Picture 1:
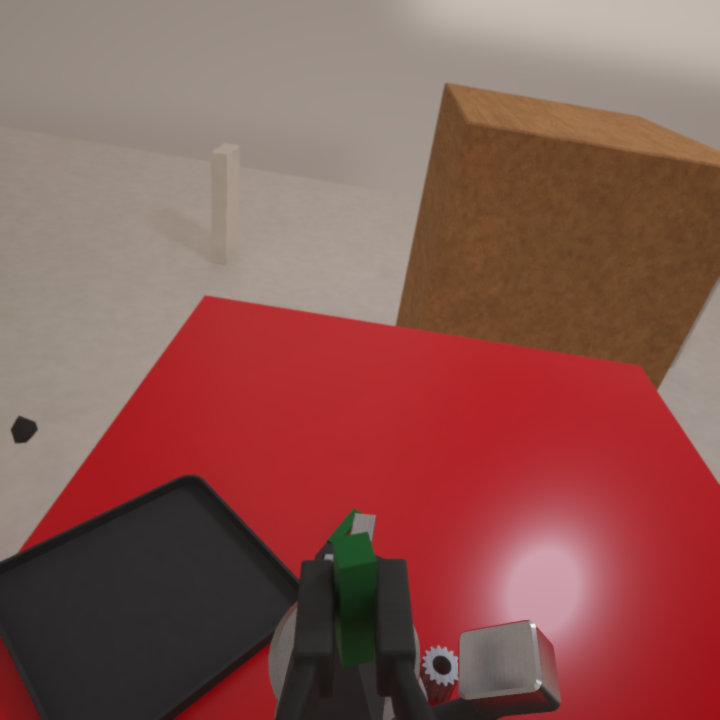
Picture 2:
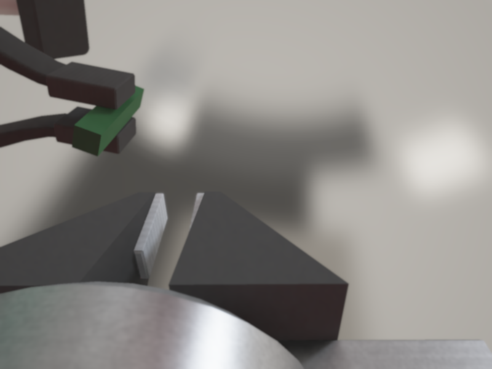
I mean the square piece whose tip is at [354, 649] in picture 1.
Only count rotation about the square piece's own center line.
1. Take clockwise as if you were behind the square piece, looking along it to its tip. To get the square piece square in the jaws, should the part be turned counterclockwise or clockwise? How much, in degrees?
12 degrees clockwise
